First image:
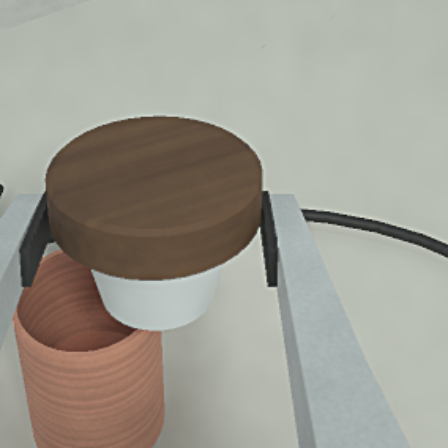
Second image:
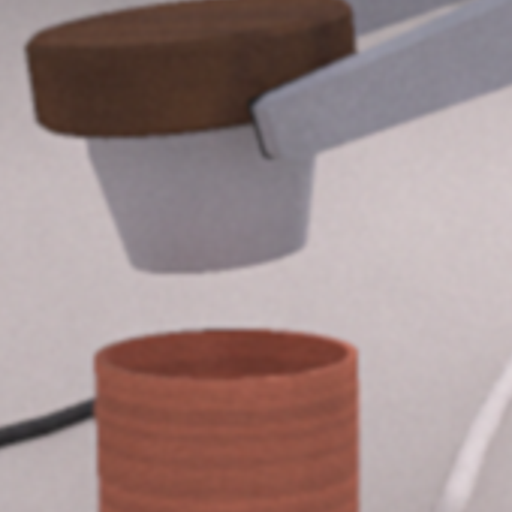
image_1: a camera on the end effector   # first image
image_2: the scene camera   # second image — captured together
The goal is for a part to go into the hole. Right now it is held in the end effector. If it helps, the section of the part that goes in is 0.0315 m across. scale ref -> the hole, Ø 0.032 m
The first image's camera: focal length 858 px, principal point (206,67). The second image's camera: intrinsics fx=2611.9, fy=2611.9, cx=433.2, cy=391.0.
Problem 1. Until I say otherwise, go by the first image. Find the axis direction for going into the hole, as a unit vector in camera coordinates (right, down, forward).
[0.00, 0.84, 0.54]
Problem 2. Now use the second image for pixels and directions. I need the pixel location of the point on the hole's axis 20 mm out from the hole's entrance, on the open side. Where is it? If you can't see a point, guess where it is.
(224,201)
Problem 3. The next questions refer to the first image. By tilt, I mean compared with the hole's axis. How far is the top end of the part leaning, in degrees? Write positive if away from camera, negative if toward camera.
+7°
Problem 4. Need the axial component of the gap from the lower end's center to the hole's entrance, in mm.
10.3 mm
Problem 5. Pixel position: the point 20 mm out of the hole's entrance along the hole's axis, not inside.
(78,233)
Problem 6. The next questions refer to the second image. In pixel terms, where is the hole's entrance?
(226,353)
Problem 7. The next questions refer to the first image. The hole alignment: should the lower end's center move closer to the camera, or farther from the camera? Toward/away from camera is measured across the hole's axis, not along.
Farther
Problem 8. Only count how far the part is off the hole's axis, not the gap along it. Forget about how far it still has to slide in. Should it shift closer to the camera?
No
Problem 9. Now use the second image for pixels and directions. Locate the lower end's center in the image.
(219,251)
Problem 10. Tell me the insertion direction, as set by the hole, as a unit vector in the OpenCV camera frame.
[0.00, 0.98, 0.22]
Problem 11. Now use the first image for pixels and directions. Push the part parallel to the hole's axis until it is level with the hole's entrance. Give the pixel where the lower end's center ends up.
(159,322)
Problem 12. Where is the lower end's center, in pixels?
(158,290)
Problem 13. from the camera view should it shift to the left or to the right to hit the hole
to the left
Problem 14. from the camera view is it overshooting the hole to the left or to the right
to the right
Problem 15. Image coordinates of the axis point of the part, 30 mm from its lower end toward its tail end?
(154,175)
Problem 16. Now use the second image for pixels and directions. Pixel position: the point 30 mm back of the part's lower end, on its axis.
(190,34)
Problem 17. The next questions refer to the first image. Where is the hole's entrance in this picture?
(85,296)
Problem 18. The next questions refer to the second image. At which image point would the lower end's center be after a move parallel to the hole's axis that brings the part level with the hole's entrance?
(220,325)
